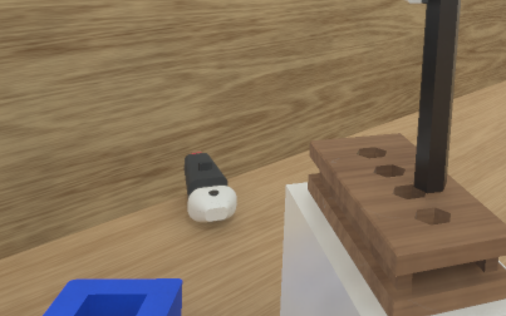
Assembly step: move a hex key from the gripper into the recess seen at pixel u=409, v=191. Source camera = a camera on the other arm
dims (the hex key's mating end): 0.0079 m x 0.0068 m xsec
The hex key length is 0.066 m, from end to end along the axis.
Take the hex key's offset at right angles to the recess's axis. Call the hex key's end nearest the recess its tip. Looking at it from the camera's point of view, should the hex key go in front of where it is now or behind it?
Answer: front
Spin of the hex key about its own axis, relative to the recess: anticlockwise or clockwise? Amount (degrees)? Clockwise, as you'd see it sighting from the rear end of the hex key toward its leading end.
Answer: clockwise, 6.2°
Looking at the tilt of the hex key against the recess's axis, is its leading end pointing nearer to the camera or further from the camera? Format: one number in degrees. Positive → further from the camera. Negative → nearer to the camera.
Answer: 3.6
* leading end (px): [430, 186]
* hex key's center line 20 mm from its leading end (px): [436, 103]
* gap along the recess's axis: 1.0 mm
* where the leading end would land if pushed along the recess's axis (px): [429, 190]
